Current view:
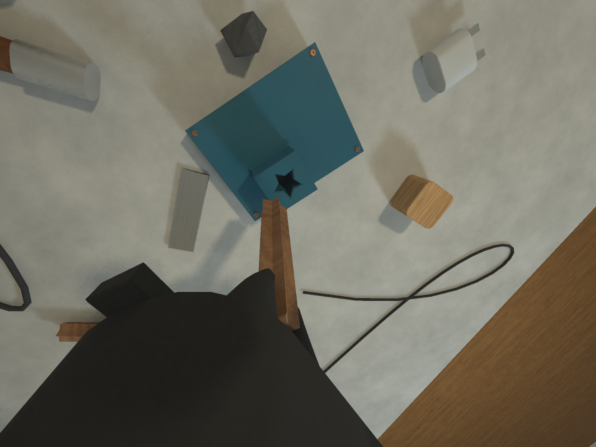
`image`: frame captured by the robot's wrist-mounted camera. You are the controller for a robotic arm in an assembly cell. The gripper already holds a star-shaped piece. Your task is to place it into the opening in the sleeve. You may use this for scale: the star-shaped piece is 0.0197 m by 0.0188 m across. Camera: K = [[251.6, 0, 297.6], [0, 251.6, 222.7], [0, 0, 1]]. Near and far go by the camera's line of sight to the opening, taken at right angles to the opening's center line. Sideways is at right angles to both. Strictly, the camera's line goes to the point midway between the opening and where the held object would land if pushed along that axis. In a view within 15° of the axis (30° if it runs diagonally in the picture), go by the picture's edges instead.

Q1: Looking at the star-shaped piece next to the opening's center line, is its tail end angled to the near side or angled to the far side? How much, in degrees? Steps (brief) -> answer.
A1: If it were straight, the star-shaped piece would be seen about 21° from end-on
It's seen about 29° from end-on
Its tail end leans 29 - 21 = 8° to the far side, so its tip points to the near side
Final answer: far side, 8°
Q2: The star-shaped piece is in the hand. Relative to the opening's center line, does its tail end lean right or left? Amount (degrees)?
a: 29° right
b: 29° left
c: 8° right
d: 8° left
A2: d
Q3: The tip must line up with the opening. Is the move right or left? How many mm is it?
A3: right, 17.0 mm
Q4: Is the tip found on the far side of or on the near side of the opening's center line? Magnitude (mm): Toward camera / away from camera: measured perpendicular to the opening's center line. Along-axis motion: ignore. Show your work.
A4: Tip at (273, 206), opening at (286, 183)
Gap along the axis ≈ 13.2 mm
Pushed straight in, it lands at (271, 201)
Its miss has a component of 10.3 px to the far side
Scale that way ≈ 1.18 px/mm
Offset = 10.3 / 1.18 = 8.7 mm
Final answer: far side, 8.7 mm
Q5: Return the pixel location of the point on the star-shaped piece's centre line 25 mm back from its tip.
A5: (273, 224)
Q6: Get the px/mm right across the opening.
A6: 1.2
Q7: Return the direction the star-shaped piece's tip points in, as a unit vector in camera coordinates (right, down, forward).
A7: [-0.09, -0.54, 0.83]
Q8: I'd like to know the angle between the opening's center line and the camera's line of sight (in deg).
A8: 17°
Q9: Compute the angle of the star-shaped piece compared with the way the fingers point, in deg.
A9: 7°
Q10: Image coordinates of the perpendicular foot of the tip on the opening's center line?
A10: (289, 188)
